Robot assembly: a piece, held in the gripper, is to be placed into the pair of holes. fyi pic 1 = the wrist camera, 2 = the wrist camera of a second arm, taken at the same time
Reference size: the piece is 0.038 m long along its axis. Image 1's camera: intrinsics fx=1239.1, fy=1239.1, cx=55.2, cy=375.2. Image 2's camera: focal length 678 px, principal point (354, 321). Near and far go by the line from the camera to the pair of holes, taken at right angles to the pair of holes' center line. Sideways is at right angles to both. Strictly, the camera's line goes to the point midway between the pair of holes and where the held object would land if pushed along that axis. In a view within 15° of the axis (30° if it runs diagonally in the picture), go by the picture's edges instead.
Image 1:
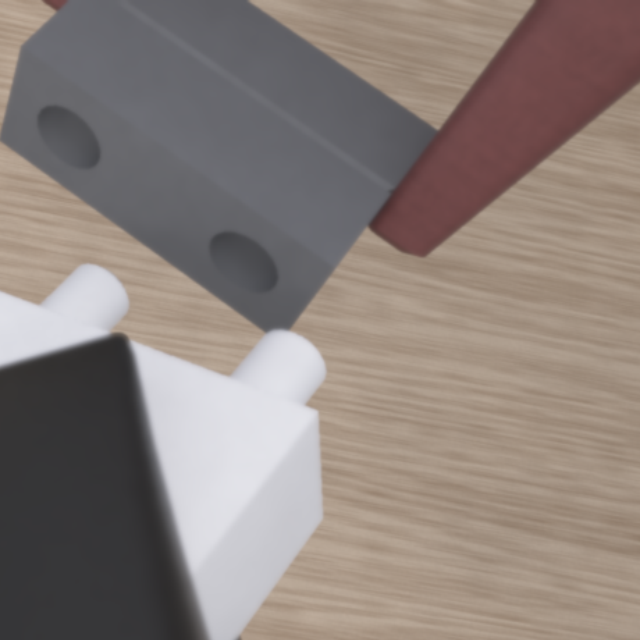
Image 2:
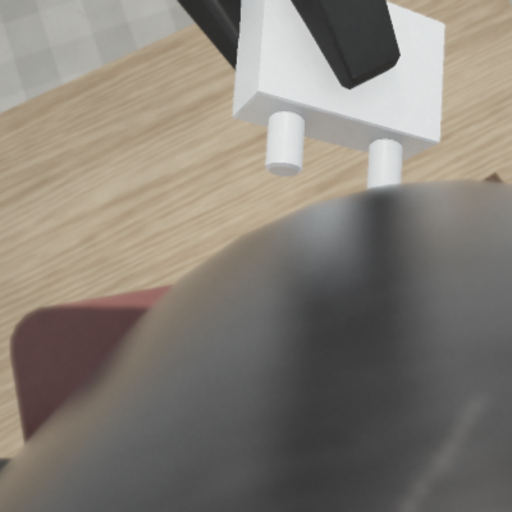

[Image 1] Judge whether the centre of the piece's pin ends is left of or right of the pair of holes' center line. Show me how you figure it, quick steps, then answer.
Leading end at (195, 320), pair of holes at (154, 199)
Gap along the axis ≈ 9.3 mm
Pushed straight in, it lands at (242, 261)
Its miss has a component of 106.9 px right
Scale that way ≈ 9.48 px/mm
Offset = 106.9 / 9.48 = 11.3 mm
=> right
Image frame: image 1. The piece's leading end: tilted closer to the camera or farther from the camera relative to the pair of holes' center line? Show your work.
If it were straight, the piece would be seen about 57° from end-on
It's seen about 54° from end-on
Its rear end leans 57 - 54 = 3° closer to the camera, so its leading end points farther from the camera
=> farther
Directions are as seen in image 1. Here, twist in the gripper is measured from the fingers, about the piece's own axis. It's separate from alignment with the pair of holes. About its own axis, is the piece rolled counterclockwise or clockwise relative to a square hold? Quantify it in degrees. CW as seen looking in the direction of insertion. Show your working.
Across its leading end, its midline runs from (79, 278) to (327, 366)
Square in the fingers, that would run from (84, 295) to (325, 348)
So it's rolled about 9° clockwise
=> 9° clockwise
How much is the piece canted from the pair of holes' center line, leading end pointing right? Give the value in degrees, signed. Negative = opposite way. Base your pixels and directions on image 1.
+3
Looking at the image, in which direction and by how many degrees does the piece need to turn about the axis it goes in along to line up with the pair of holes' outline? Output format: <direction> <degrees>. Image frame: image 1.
clockwise 28
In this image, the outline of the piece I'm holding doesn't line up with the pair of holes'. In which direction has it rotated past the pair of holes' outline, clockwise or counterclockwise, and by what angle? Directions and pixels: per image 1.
Counterclockwise, 28°.
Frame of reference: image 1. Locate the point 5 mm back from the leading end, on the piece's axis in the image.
(168, 350)
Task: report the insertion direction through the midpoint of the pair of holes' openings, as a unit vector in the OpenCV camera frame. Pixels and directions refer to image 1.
[0.58, -0.68, 0.45]
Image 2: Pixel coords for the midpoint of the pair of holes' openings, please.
(391, 228)
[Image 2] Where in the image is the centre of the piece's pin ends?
(335, 183)
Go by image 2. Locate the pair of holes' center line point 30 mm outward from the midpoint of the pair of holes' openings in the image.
(391, 90)
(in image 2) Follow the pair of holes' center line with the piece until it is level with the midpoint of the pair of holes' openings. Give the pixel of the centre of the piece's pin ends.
(334, 227)
